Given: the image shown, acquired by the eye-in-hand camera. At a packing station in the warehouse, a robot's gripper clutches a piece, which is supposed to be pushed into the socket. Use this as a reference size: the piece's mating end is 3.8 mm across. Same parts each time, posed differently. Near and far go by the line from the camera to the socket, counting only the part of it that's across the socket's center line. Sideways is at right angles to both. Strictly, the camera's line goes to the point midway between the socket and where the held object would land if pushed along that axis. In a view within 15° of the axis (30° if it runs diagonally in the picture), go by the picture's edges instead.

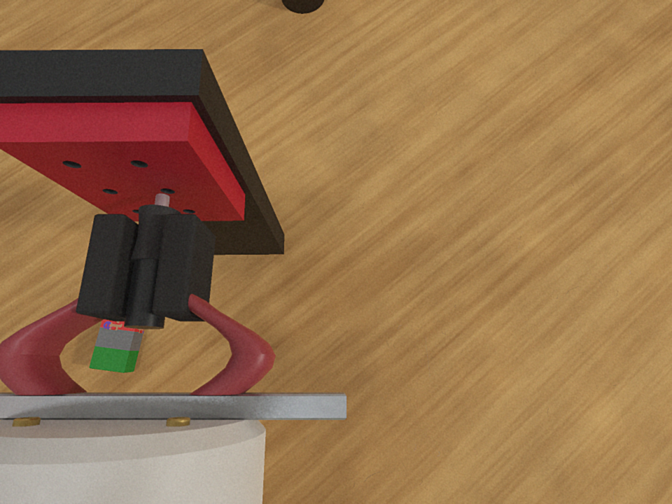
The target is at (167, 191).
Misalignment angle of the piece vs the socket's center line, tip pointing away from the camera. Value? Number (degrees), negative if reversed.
+2.0

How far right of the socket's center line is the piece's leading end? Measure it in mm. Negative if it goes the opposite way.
-1.2

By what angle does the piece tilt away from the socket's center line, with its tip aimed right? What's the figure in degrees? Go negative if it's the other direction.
+1.5
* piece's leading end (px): (163, 196)
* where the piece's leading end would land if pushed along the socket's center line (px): (163, 189)

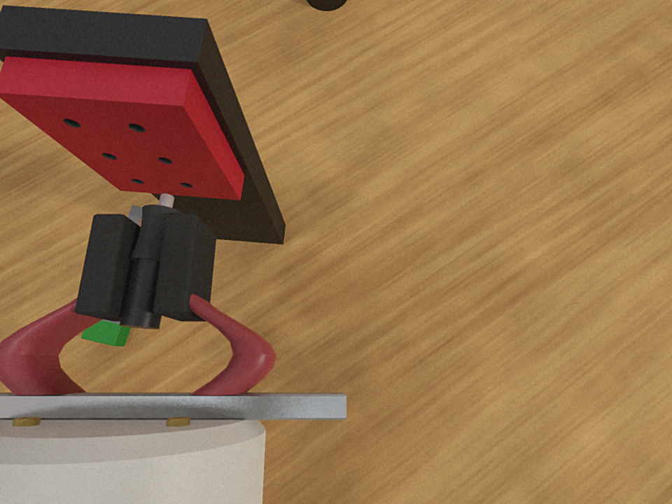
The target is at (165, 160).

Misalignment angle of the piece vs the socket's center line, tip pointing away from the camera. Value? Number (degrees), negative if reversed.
+1.6

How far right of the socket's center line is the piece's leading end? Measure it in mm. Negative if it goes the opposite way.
+2.7

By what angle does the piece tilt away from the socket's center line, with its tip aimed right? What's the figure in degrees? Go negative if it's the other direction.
-0.1
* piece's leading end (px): (167, 196)
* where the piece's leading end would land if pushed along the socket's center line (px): (175, 161)

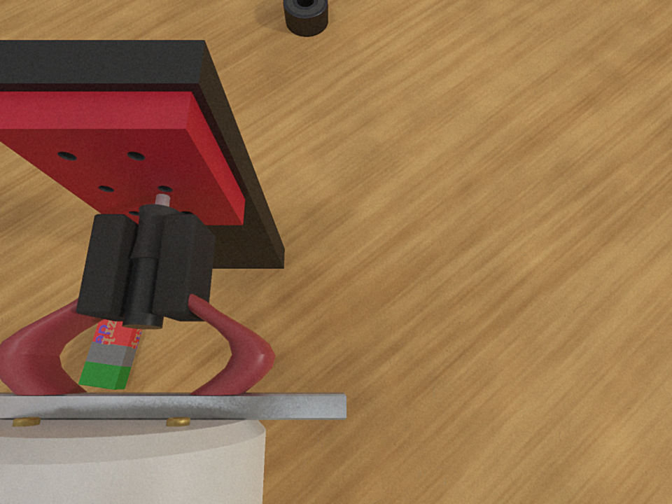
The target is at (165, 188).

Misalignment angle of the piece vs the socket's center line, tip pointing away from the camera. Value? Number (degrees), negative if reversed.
0.0

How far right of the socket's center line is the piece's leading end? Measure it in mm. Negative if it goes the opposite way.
-0.2

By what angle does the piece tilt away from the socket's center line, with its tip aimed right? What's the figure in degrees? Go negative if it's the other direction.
0.0
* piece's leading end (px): (163, 196)
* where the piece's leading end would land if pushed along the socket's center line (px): (164, 192)

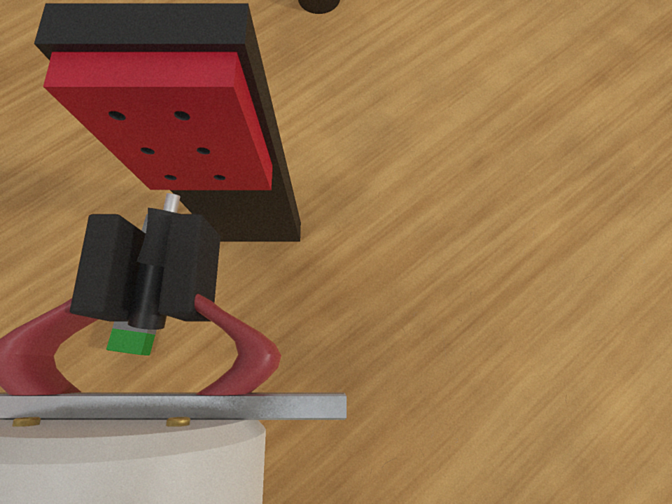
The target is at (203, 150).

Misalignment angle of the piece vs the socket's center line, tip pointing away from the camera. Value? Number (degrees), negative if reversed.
-17.7

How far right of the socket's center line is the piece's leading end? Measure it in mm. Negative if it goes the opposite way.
-6.9

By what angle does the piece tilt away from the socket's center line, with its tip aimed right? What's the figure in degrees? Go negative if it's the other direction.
+4.2
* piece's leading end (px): (173, 194)
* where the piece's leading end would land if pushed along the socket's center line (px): (179, 146)
